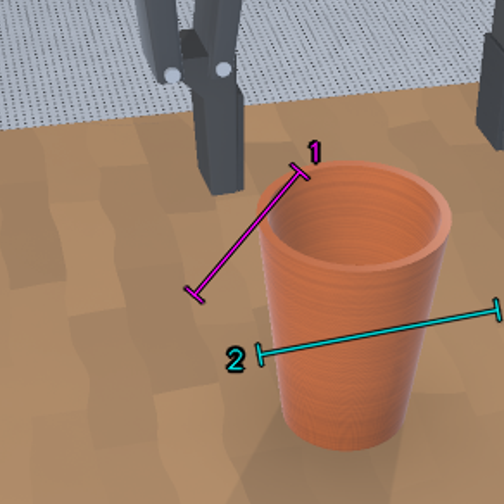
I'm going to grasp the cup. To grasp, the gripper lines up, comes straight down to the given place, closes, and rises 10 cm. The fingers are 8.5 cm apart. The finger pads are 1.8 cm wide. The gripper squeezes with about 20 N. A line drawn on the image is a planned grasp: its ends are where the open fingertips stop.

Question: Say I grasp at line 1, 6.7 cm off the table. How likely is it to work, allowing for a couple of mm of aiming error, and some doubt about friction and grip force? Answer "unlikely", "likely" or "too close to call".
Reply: unlikely
